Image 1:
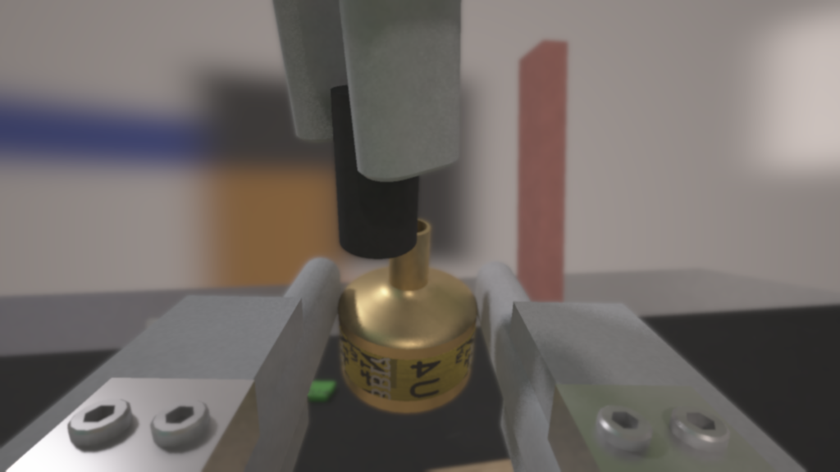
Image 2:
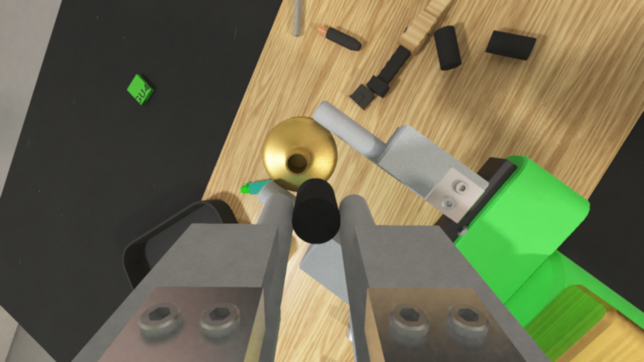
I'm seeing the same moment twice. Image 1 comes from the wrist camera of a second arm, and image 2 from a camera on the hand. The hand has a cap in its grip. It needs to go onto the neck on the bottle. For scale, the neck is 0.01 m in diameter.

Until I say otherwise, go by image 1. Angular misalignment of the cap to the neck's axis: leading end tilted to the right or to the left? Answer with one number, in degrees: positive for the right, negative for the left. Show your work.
Leading end at (378, 240)
10 mm back along its center line: (377, 194)
If it were straight, that would be at (377, 194)
The difference has a component of 0.4 px to the right
At about 5.22 px/mm, that's 0.4 / 5.22 = 0.1 mm
Its tail end leans asin(0.1 / 10) = 1° that way, so its leading end points to the left
Final answer: -1

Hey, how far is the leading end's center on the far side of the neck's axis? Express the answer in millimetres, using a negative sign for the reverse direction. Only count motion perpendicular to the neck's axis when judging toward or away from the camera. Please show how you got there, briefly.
Leading end at (378, 240), neck at (409, 225)
Gap along the axis ≈ 2.9 mm
Pushed straight on, it lands at (378, 253)
Its miss has a component of 27.5 px nearer to the camera
Scale that way ≈ 2.04 px/mm
Offset = 27.5 / 2.04 = 13.5 mm
Final answer: -13.5
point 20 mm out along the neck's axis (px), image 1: (411, 141)
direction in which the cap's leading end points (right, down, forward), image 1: [-0.04, 0.89, 0.46]
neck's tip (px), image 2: (297, 163)
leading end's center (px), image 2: (315, 196)
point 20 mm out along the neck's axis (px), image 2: (293, 173)
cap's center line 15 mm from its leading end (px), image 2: (315, 207)
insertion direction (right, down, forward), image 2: [-0.01, -0.23, 0.97]
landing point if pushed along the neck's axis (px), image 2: (315, 194)
